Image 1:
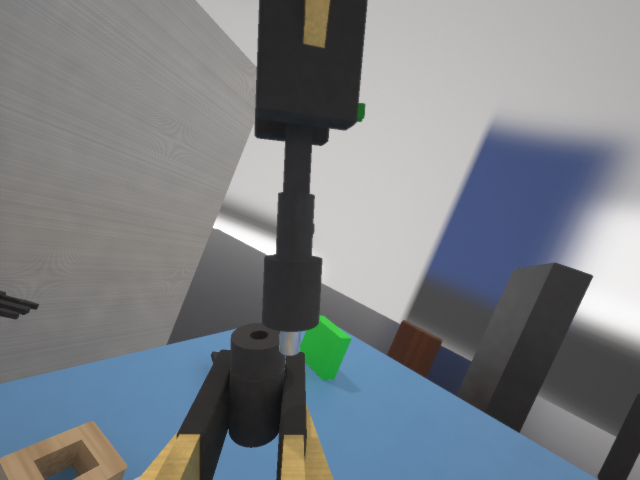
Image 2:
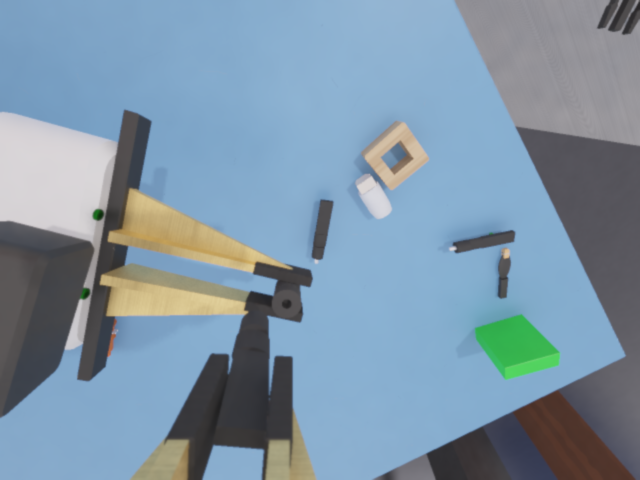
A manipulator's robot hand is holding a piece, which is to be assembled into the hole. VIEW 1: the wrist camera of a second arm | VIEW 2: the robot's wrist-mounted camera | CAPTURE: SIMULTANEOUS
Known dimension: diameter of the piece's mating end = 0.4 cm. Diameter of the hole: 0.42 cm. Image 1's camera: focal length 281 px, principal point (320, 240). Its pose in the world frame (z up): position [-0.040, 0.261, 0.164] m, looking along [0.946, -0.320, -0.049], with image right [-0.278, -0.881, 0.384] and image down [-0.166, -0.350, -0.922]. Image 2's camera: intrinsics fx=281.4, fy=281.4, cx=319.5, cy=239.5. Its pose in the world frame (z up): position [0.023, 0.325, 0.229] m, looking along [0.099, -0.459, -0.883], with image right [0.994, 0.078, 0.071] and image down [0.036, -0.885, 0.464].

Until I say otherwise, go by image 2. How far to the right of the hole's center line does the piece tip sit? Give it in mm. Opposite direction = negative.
-12

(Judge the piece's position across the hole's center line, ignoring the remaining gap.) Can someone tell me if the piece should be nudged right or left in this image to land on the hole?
It should be nudged right.

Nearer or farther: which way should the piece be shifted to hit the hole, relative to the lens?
Nearer

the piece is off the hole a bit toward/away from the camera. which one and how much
away, 7 mm

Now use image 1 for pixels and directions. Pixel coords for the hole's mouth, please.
(259, 335)

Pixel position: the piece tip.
(289, 350)

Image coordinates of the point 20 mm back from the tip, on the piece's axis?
(294, 248)

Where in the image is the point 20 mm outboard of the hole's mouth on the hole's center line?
(262, 250)

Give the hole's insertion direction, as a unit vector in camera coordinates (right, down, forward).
[-0.07, 0.99, 0.15]

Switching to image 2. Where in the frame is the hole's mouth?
(286, 304)

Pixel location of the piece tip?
(255, 317)

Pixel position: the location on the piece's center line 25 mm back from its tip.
(251, 349)

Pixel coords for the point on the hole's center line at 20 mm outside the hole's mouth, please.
(285, 324)

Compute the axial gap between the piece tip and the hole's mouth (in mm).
3

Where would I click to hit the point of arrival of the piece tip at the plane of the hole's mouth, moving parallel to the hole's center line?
(256, 314)

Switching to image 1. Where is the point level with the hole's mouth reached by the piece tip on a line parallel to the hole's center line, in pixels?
(288, 364)

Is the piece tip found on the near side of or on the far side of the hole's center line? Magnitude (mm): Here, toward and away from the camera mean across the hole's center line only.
12 mm to the near side

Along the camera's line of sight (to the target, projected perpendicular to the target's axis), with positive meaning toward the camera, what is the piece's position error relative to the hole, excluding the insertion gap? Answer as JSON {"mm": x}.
{"mm": 12}

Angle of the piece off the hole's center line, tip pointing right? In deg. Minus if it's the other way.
0.5

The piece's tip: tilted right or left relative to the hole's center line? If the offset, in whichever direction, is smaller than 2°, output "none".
none
